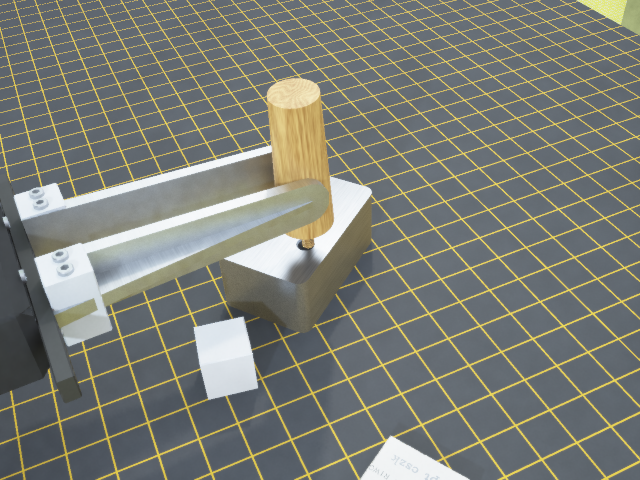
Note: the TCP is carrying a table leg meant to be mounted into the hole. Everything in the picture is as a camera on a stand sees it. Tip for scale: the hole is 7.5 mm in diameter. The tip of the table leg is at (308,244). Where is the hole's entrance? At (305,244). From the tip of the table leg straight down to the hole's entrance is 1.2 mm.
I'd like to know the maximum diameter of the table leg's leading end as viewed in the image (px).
12

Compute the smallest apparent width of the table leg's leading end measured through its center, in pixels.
9

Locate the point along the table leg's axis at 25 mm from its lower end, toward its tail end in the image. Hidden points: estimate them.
(304,205)

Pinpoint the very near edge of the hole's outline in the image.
(305,249)

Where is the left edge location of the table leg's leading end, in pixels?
(302,244)

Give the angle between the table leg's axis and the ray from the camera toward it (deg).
44

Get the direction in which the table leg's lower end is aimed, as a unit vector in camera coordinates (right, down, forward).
[0.06, 0.70, 0.71]

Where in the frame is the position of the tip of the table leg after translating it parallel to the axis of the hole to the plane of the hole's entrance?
(308,246)

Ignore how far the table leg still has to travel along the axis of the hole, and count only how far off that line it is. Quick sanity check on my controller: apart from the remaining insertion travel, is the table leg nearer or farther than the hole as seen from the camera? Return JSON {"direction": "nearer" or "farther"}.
{"direction": "nearer"}

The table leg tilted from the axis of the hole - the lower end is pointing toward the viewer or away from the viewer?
Away

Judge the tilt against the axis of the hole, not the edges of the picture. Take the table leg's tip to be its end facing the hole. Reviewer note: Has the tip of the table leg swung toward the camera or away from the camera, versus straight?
The tip has swung 3° away from the camera.

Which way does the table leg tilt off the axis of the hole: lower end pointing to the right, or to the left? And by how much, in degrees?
1° right

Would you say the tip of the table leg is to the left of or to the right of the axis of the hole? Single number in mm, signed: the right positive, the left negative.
+1.4

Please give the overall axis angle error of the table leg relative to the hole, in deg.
3
